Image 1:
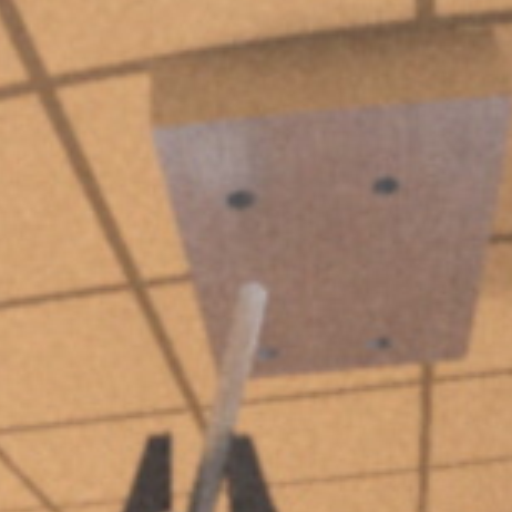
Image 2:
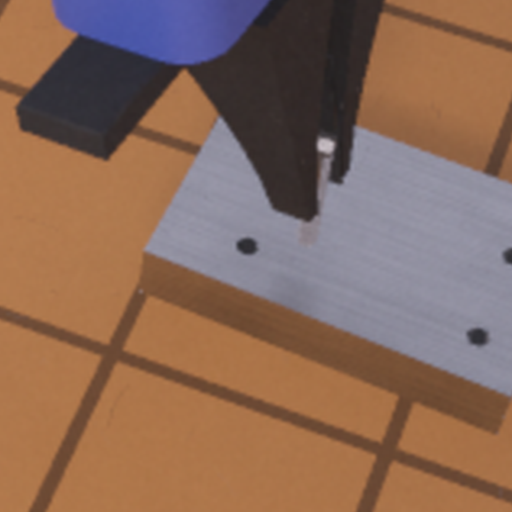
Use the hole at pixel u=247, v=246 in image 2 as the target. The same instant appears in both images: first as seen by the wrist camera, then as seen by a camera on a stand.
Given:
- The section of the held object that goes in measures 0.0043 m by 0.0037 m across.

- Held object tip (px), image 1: [254, 288]
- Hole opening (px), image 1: [240, 200]
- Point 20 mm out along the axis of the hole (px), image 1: [248, 314]
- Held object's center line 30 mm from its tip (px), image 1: [211, 470]
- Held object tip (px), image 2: [306, 238]
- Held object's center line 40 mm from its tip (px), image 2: [320, 151]
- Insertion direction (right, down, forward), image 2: [-0.01, 0.62, 0.79]
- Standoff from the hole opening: 9 mm
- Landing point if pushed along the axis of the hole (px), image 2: [300, 264]
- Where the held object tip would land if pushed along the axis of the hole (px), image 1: [250, 242]
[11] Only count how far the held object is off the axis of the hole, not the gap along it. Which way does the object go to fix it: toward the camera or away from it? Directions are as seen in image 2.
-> Away from the camera, 2 mm.
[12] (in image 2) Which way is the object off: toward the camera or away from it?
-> Toward the camera, 2 mm.
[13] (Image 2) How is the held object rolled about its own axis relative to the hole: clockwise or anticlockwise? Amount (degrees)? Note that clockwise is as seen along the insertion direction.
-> Can't tell exactly from this view: probably between 19.0 degrees clockwise and 17.0 degrees anticlockwise. I'd look again from closer, or from another side.
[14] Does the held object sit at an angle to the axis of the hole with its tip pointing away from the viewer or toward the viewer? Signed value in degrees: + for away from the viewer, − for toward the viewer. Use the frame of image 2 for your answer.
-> 15.2
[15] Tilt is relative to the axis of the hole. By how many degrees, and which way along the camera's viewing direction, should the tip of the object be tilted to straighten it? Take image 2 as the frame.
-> 15.2° toward the camera
